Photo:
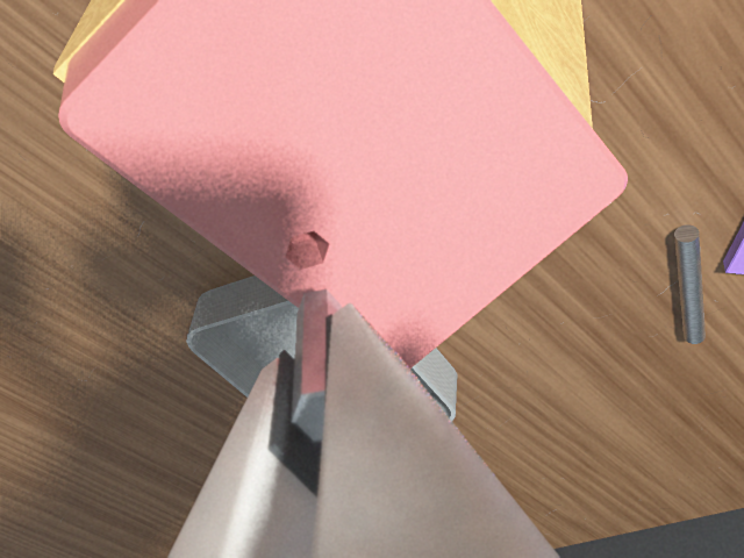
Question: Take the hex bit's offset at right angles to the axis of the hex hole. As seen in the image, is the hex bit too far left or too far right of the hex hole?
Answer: Too far left
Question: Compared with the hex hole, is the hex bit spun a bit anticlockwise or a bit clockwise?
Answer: clockwise
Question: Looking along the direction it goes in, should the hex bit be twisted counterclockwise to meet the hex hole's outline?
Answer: Yes.
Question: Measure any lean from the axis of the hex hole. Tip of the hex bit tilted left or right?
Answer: Right
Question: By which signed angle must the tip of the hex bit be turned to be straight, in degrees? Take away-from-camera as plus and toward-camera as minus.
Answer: -19.4°
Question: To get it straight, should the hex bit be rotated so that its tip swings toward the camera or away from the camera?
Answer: Toward the camera
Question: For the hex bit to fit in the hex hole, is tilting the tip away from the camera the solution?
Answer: No
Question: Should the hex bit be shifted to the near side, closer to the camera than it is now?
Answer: Yes
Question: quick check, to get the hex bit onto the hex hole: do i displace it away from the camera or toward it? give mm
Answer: toward the camera, 4 mm
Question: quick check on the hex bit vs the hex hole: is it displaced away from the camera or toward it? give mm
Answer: away from the camera, 4 mm
